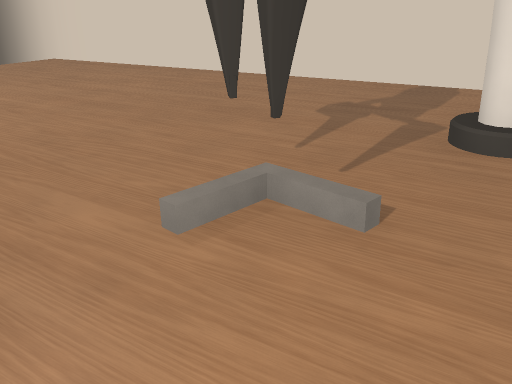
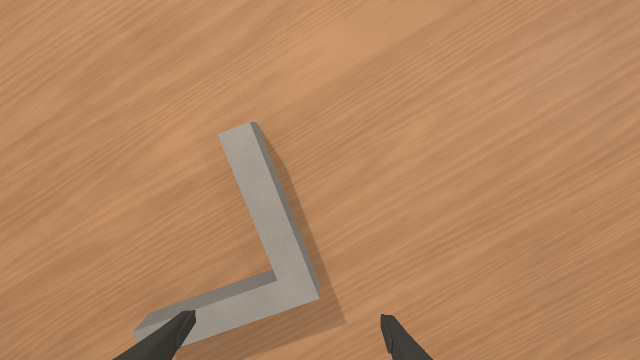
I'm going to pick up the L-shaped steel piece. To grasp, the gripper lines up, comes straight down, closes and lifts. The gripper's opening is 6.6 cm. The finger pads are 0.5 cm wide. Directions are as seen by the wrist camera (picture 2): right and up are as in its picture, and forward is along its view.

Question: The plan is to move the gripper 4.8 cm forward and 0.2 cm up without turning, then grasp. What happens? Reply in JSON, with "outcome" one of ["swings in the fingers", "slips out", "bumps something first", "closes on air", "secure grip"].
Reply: {"outcome": "secure grip"}

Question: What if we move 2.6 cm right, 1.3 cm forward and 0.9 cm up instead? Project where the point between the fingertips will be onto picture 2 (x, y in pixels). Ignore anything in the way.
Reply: [357, 281]

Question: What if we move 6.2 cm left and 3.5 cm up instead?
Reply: [113, 221]

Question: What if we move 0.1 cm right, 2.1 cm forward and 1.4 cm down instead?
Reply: [295, 333]
